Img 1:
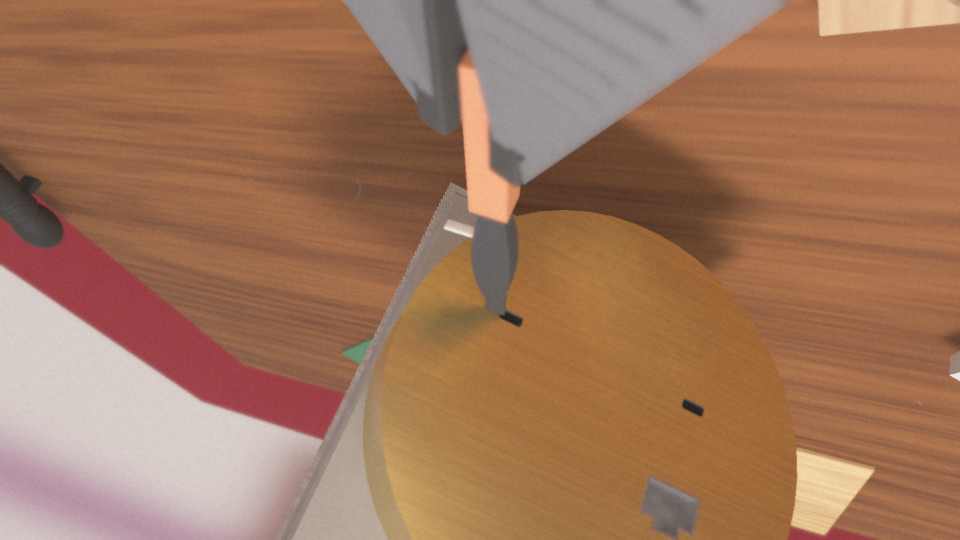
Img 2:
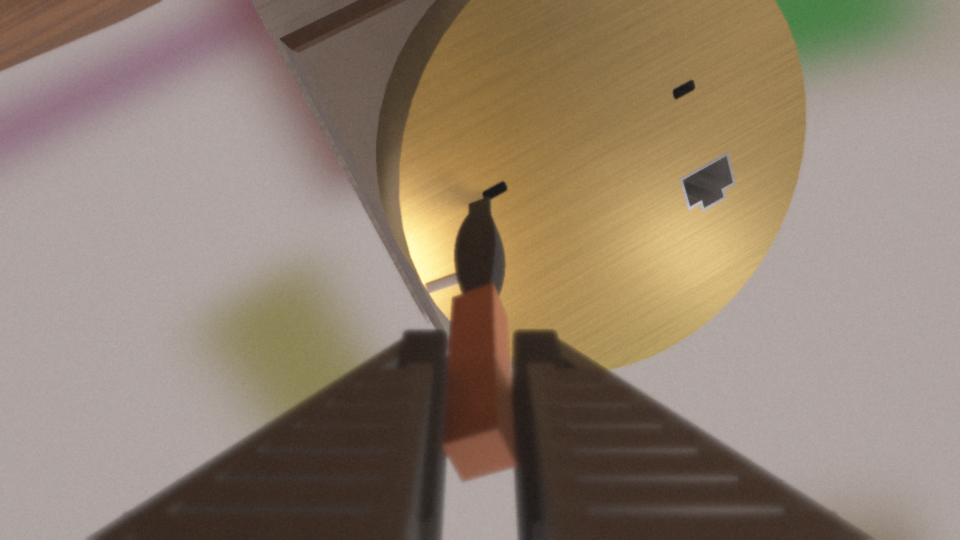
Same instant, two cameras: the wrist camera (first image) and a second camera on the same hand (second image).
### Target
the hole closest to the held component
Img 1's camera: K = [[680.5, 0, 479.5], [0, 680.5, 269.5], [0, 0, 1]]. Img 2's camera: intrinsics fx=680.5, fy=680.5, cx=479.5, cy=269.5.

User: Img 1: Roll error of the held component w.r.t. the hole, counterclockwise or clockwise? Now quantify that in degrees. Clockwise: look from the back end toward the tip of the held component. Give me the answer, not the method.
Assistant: Clockwise, 1 deg
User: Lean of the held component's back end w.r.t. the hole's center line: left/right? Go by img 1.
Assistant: Left
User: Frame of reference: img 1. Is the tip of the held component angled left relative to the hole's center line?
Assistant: No
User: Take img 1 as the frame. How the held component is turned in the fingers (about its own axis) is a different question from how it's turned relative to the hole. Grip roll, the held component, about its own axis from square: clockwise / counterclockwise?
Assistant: Counterclockwise
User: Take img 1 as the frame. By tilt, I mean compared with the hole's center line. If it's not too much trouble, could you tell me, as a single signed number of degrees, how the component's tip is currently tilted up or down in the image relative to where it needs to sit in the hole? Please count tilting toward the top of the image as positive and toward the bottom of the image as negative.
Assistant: -7°
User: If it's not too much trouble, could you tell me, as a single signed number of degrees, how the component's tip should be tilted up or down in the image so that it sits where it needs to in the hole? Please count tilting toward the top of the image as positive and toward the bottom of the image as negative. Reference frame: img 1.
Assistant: +7°
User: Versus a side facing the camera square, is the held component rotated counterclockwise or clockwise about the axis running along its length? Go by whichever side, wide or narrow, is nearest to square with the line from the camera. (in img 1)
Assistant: Clockwise
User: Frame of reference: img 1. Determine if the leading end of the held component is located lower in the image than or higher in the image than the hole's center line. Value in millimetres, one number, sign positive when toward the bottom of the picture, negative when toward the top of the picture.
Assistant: -1
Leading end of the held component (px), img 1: (495, 309)
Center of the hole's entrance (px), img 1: (511, 317)
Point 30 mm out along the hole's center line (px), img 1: (565, 267)
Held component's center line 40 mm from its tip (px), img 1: (494, 203)
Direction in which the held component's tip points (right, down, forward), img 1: [0.02, 0.50, 0.86]
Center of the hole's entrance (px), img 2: (494, 191)
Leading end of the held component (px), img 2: (479, 202)
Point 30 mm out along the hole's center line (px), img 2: (554, 235)
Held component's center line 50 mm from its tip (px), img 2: (479, 343)
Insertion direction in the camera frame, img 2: [-0.32, -0.35, 0.88]
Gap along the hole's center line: 1 mm
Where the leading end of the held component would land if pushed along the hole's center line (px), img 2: (478, 201)
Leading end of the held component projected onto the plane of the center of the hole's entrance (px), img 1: (494, 311)
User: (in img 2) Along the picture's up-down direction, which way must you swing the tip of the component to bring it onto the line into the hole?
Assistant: Downward
